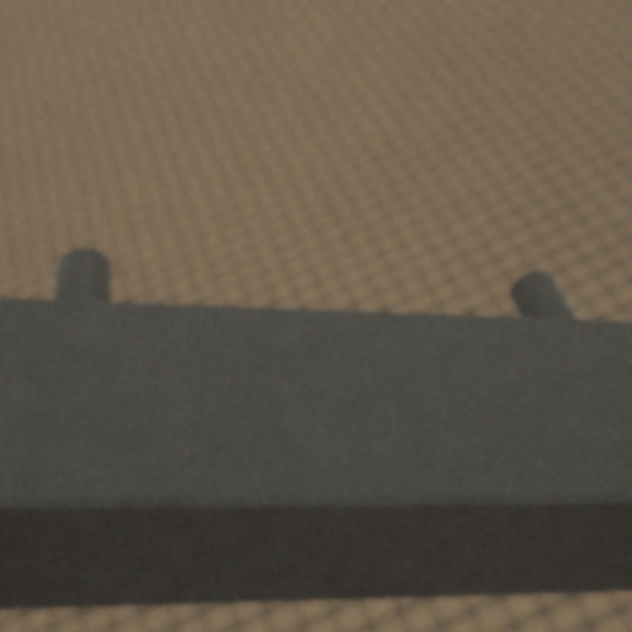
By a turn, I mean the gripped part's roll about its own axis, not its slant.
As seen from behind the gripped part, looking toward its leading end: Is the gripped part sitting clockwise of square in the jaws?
yes
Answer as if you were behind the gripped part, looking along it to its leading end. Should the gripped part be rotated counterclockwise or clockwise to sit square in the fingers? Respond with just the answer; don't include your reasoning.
counterclockwise
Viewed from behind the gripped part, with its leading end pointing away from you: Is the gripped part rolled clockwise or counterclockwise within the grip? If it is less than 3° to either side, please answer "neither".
clockwise
